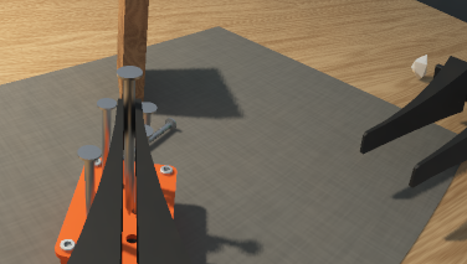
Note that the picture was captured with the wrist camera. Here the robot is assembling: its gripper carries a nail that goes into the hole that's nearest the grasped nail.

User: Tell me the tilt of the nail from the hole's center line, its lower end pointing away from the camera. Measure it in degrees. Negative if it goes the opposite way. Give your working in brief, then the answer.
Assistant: If it were straight, the nail would be seen about 43° from end-on
It's seen about 42° from end-on
Its top leans 43 - 42 = 1° towards the camera, so its lower end points away from the camera
Answer: 1

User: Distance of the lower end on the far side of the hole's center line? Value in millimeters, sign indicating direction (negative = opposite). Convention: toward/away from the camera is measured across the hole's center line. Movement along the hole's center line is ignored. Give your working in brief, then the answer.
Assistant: Lower end at [129, 214], hole at [132, 238]
Gap along the axis ≈ 8.8 mm
Pushed straight in, it lands at [128, 227]
Its miss has a component of 10.7 px away from the camera
Scale that way ≈ 1.64 px/mm
Offset = 10.7 / 1.64 = 6.5 mm
Answer: 6.5

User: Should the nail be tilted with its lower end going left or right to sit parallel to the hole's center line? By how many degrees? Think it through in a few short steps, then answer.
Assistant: Lower end at [129, 214]
50 mm back along its center line: [129, 124]
If it were straight, that would be at [134, 123]
The difference has a component of 4.5 px left
At about 2.7 px/mm, that's 4.5 / 2.7 = 1.7 mm
Its top leans asin(1.7 / 50) = 2° that way, so its lower end points right
Answer: 2° left
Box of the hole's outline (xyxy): [125, 234, 138, 243]
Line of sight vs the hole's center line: 40°
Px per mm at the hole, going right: 2.3
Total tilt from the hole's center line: 2°
